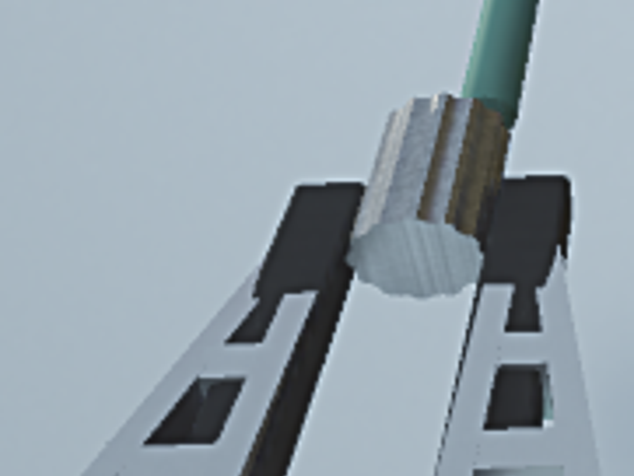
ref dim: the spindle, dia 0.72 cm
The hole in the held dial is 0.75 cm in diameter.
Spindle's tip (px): (484, 126)
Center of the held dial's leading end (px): (448, 134)
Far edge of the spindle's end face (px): (481, 138)
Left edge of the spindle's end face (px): (465, 123)
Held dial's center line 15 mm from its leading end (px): (417, 257)
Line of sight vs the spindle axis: 54°

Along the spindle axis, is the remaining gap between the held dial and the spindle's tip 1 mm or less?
Yes

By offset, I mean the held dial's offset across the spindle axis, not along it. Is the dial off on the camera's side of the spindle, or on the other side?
the other side

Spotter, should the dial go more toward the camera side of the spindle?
Yes

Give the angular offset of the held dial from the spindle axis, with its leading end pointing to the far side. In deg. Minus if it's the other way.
0
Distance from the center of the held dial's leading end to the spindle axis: 4.5 mm
